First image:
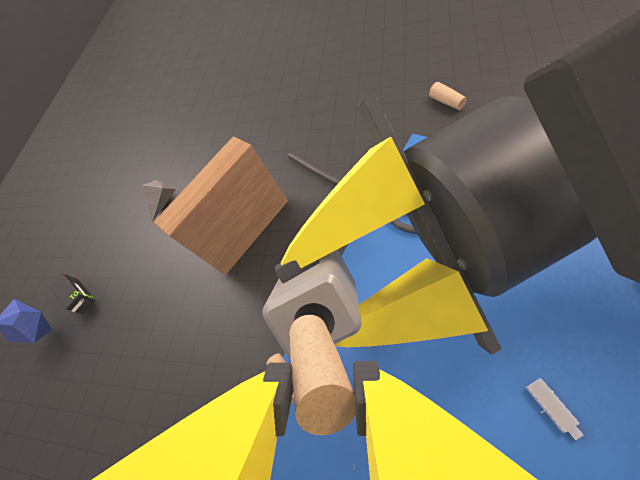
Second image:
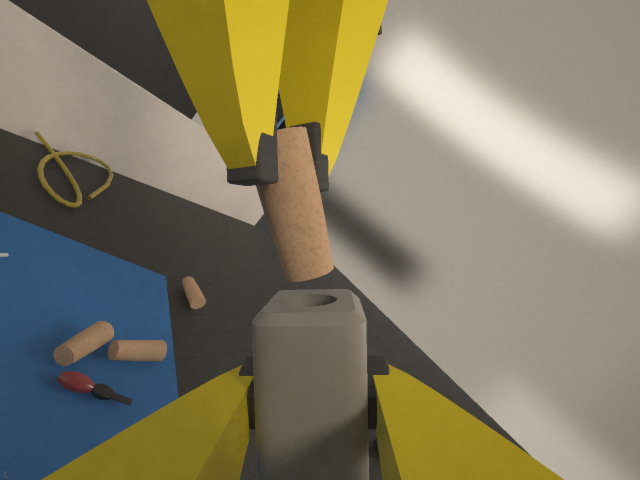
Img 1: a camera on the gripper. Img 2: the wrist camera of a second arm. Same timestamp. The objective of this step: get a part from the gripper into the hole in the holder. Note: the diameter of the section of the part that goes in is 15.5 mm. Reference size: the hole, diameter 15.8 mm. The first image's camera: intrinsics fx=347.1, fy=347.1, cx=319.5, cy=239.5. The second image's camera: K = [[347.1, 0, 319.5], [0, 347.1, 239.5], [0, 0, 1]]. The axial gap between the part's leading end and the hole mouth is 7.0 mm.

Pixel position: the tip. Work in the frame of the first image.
[308, 331]
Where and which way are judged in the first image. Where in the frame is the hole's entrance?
[314, 322]
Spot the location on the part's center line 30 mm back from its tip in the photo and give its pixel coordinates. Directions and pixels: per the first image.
[322, 391]
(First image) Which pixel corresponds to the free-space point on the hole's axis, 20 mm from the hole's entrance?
[309, 349]
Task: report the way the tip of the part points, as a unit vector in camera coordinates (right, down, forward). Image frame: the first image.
[-0.16, -0.31, 0.94]
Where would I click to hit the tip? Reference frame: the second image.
[310, 273]
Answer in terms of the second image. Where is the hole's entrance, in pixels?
[307, 299]
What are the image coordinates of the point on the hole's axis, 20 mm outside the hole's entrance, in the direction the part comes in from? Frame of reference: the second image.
[305, 225]
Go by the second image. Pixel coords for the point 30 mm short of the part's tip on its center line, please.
[282, 163]
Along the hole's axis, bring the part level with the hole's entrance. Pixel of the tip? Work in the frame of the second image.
[310, 298]
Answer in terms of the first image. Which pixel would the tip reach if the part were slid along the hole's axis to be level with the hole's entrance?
[309, 322]
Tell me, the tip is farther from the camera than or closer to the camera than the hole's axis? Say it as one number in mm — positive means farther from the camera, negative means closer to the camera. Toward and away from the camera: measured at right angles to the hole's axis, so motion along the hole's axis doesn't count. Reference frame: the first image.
0.4
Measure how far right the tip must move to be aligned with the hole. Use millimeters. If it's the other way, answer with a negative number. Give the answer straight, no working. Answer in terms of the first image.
1.7
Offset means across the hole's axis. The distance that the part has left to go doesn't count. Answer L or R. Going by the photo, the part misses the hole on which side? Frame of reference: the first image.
L
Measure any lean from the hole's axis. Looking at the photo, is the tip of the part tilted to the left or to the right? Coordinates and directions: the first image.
To the left.
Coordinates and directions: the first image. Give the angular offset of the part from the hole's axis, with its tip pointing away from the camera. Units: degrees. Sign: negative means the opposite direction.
-5
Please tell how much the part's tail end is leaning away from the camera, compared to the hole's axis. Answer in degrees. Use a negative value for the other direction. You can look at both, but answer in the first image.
5
